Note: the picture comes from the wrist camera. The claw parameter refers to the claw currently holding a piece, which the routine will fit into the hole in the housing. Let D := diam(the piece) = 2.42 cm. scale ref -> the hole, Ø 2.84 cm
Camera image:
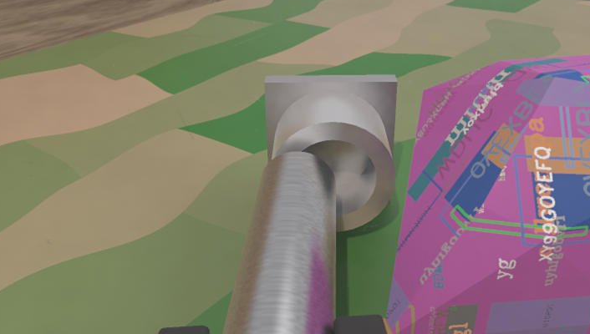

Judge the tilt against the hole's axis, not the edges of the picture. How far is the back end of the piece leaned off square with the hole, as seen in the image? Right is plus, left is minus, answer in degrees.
-2°

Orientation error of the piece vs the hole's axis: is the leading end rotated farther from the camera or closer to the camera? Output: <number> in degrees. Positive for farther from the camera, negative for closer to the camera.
0
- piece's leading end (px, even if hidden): (298, 182)
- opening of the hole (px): (332, 179)
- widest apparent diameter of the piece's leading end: 63 px
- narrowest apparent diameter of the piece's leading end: 54 px
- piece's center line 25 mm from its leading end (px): (292, 226)
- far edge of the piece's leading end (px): (298, 209)
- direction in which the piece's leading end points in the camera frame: [0.07, -0.42, 0.90]
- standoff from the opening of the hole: 2.1 mm
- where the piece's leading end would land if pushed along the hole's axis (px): (298, 179)
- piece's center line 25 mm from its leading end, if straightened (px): (296, 226)
